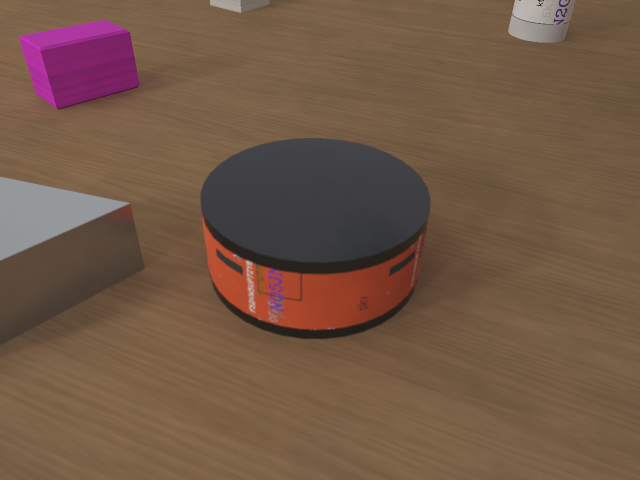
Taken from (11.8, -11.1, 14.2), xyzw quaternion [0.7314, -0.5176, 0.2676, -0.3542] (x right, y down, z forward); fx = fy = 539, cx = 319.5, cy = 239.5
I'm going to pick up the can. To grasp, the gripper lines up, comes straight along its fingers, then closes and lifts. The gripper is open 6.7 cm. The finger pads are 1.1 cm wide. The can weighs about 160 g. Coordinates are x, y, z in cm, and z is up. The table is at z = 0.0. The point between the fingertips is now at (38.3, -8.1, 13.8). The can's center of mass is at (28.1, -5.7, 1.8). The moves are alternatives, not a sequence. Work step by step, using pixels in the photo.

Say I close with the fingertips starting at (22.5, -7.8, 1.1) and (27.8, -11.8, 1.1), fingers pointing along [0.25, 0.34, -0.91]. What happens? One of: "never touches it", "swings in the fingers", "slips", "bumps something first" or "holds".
Open fingertips: (319, 358) and (469, 280)
Their height above the table: 1.1 cm
Way in: clear.
Between the pads: nothing. They close 0.4 cm to the side of it.
Answer: never touches it

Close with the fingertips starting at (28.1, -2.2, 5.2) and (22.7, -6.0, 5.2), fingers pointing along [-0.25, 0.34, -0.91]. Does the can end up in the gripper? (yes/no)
Open fingertips: (227, 131) and (265, 237)
Their height above the table: 5.2 cm
Way in: clear.
Between the pads: nothing. They close 1.6 cm short of it.
Answer: no
